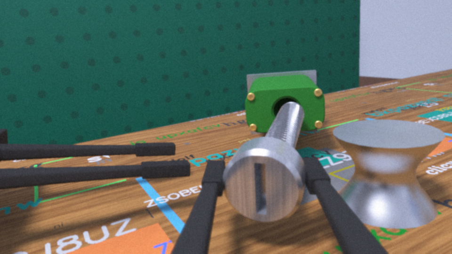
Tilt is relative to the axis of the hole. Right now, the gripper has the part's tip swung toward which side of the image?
Right

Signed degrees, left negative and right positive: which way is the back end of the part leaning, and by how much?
-9°

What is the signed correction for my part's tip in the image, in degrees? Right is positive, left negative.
-9°

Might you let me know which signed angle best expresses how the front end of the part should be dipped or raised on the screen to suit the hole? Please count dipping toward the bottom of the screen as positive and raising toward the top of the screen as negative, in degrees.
+3°

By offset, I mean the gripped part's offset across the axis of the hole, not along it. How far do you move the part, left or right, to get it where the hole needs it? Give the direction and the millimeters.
3.8 mm left
